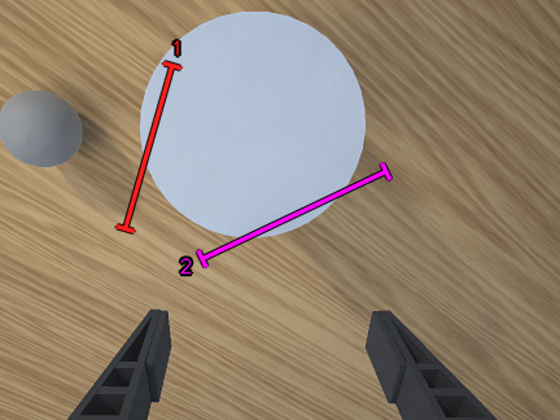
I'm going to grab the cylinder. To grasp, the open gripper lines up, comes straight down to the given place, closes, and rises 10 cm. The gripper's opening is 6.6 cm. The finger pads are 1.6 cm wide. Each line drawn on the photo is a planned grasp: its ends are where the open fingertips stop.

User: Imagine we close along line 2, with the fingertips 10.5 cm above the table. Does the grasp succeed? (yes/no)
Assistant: no
